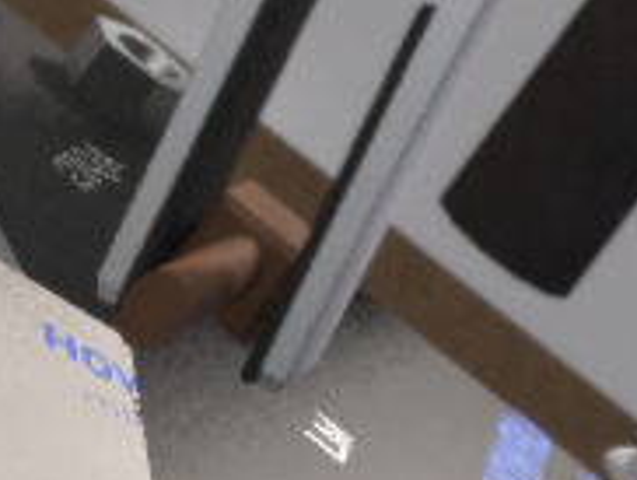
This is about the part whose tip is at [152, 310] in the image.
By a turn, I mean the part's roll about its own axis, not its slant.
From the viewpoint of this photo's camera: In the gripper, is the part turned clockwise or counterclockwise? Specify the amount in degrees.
Clockwise, 11°

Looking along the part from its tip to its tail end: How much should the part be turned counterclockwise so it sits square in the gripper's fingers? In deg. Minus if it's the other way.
+11

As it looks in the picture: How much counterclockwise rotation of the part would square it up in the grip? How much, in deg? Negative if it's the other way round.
+11
